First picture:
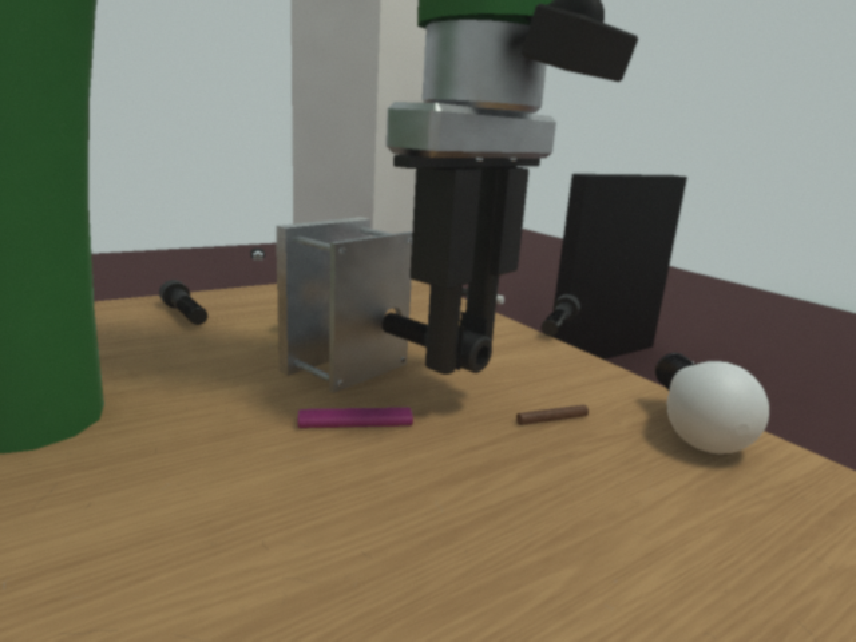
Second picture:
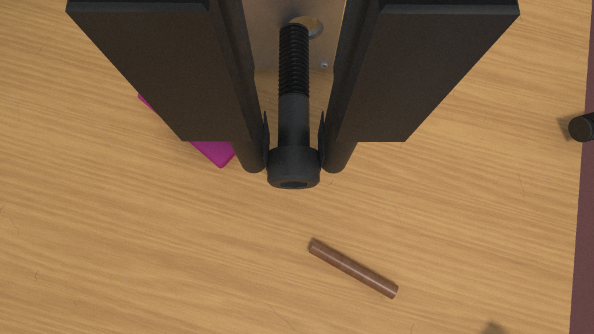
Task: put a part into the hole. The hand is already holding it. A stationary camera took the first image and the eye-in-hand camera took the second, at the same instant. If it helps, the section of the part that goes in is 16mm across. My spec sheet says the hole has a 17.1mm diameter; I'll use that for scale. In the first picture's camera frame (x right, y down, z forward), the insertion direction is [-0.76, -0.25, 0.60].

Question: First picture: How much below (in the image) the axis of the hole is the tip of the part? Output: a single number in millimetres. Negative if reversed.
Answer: 2.4
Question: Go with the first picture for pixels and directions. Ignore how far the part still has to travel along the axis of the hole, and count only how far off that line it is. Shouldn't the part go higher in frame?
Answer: Yes
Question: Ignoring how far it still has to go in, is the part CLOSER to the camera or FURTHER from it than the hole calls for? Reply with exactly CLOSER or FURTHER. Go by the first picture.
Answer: CLOSER
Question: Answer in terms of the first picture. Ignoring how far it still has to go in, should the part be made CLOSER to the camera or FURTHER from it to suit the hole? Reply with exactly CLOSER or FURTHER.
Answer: FURTHER
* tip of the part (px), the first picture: (388, 322)
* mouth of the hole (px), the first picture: (392, 320)
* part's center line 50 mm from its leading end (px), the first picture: (442, 341)
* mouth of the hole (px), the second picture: (304, 28)
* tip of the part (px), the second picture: (294, 31)
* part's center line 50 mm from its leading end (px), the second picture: (293, 119)
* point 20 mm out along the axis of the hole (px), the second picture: (304, 62)
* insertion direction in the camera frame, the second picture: [0.00, -0.96, 0.26]
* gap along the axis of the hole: 1.6 mm
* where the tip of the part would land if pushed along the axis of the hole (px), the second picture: (294, 28)
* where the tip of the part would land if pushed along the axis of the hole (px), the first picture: (387, 321)
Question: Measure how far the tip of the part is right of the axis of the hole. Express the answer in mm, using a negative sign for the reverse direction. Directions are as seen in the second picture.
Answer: -5.6
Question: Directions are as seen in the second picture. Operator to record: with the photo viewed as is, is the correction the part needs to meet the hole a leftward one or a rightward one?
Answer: Rightward
